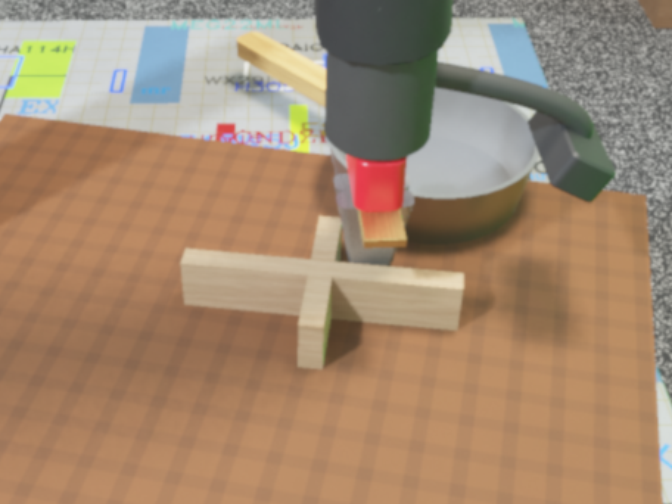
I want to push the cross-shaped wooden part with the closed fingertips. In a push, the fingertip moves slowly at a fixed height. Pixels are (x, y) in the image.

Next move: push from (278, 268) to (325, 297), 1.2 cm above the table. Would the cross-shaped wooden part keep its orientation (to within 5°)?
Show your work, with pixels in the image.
In the image, it goes mostly right.
The center of mass is at (320, 289). Projected to the push's height, it's at (320, 294).
The push's line passes through the center of mass.
Pushing right, through the center of mass, slides it with almost no turn.
Answer: Yes.
